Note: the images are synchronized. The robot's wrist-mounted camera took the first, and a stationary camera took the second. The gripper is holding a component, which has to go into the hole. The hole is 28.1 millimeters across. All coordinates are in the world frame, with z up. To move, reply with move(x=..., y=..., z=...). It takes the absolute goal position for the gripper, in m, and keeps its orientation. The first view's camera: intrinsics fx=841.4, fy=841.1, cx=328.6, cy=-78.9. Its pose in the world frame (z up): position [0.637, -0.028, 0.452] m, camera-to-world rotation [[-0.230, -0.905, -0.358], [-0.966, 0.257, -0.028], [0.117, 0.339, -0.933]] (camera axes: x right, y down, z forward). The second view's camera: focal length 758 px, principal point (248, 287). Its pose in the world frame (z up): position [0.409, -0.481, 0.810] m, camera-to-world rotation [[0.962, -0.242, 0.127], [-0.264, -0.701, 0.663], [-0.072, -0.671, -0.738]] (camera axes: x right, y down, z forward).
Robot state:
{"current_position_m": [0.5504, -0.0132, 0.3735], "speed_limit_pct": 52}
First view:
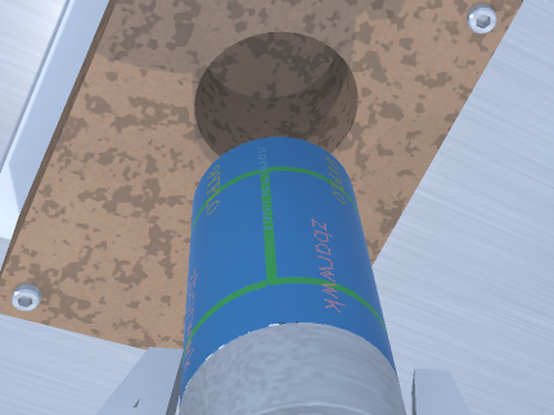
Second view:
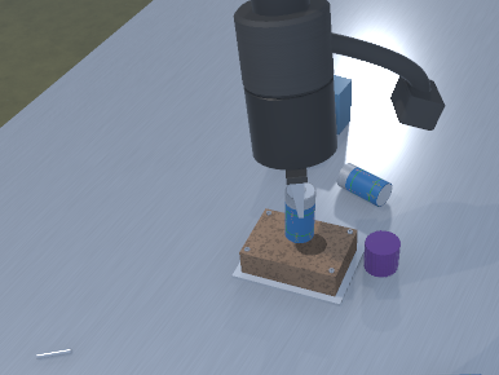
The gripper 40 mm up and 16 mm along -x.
move(x=0.5344, y=-0.0132, z=0.4135)
